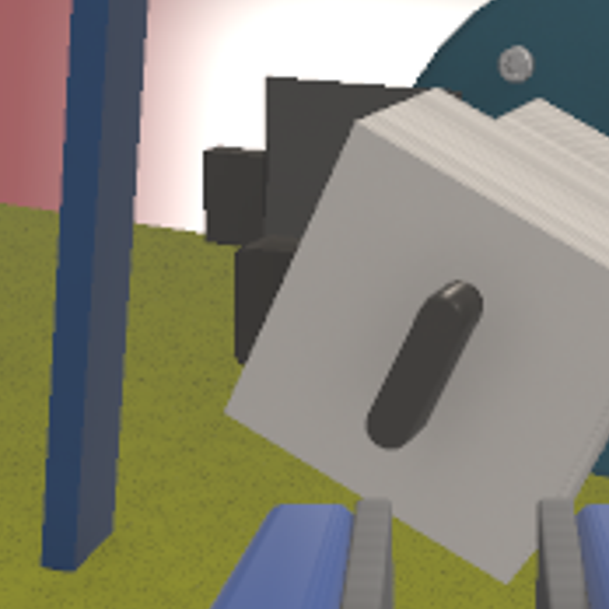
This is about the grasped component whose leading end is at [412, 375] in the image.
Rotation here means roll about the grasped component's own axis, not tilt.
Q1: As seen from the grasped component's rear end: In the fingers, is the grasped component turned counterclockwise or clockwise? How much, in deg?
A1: counterclockwise, 25°
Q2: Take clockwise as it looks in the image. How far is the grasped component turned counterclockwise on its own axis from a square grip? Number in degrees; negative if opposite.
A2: -25
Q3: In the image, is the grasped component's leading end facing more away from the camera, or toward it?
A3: toward
